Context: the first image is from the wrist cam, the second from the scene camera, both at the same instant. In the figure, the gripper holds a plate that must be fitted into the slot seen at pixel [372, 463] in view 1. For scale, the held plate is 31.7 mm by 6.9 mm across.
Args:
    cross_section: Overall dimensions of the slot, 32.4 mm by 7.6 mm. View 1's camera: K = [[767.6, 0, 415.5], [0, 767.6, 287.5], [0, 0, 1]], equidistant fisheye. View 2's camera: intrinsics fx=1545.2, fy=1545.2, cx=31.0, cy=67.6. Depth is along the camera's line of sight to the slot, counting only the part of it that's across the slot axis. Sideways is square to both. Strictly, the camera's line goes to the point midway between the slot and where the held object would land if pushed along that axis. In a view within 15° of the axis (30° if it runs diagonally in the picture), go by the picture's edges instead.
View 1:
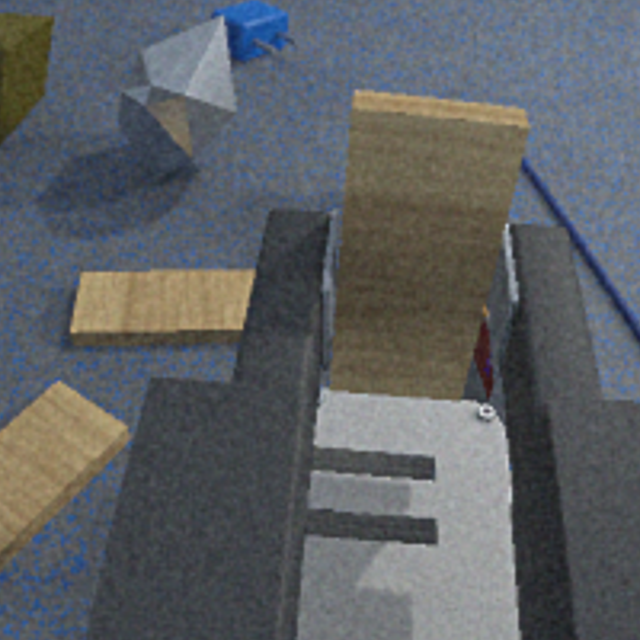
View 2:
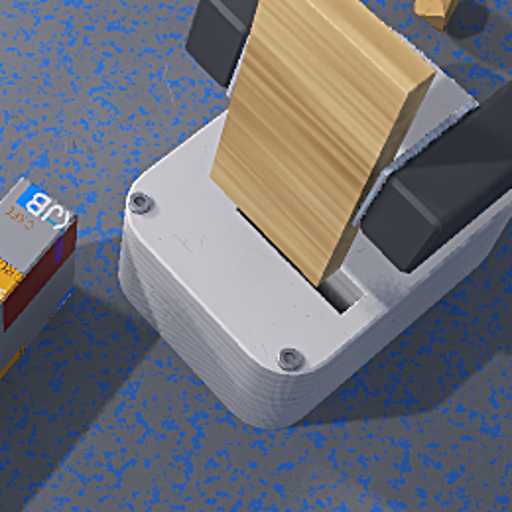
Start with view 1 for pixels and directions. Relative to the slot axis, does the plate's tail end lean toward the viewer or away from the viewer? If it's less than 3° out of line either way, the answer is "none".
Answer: none

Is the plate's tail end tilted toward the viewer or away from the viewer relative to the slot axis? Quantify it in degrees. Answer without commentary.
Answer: 2° toward

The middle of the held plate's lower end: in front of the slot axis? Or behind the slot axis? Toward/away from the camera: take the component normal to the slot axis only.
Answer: behind

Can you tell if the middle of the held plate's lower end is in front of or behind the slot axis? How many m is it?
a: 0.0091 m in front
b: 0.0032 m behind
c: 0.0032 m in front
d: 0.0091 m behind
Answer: d

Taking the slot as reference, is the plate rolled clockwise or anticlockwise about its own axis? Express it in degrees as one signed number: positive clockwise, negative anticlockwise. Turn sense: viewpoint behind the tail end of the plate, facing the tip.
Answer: 0

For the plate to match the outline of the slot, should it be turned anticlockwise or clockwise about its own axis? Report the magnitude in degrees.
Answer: 0°

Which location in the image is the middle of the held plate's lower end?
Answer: (395, 386)

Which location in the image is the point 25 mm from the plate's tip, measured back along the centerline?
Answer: (407, 313)

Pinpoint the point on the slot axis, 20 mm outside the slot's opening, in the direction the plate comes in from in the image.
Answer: (381, 414)

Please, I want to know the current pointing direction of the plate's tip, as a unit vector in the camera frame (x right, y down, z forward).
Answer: [-0.12, 0.73, 0.67]

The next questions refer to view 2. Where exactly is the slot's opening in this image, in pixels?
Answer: (300, 250)

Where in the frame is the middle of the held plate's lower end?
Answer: (273, 222)

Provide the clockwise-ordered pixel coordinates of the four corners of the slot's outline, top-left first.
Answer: (236, 209), (261, 189), (366, 293), (341, 314)

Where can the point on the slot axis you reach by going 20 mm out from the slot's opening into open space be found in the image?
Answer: (314, 210)

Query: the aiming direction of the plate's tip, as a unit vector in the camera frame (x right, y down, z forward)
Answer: [-0.03, 0.52, 0.85]

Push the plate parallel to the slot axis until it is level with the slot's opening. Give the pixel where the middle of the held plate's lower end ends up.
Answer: (260, 263)

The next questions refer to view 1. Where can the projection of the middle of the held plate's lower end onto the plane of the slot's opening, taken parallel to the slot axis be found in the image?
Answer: (386, 437)

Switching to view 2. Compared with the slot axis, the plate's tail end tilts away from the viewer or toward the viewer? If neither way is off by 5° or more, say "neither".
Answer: neither

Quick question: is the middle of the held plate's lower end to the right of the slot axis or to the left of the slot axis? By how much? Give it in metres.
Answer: 0.0071 m left
